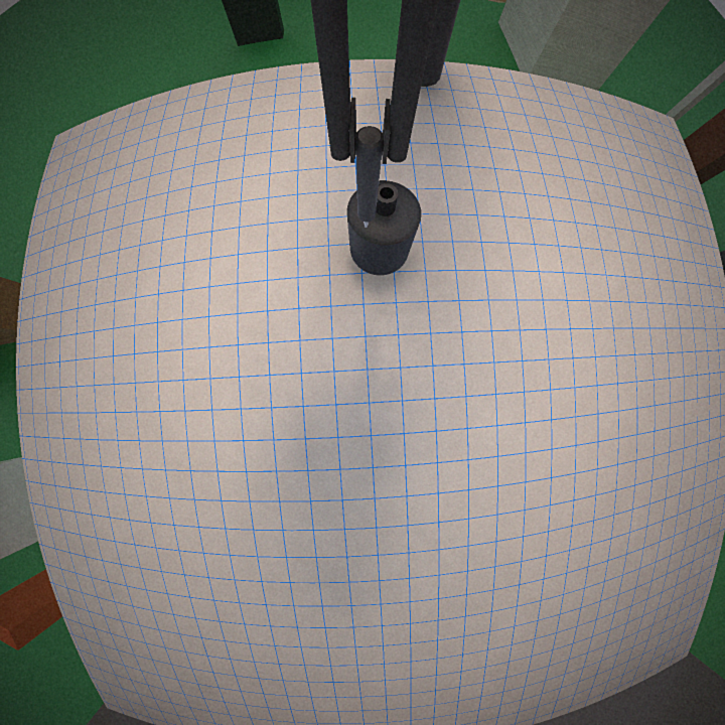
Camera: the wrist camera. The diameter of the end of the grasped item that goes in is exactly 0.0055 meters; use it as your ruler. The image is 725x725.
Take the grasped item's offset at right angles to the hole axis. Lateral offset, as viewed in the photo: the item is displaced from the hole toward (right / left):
Left
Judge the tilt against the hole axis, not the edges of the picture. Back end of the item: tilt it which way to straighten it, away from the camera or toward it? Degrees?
Away from the camera, 6°
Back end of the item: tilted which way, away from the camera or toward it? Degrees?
Toward the camera, 6°
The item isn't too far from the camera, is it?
No, it isn't.
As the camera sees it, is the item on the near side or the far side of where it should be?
the near side
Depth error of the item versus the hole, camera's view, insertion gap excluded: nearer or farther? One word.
nearer
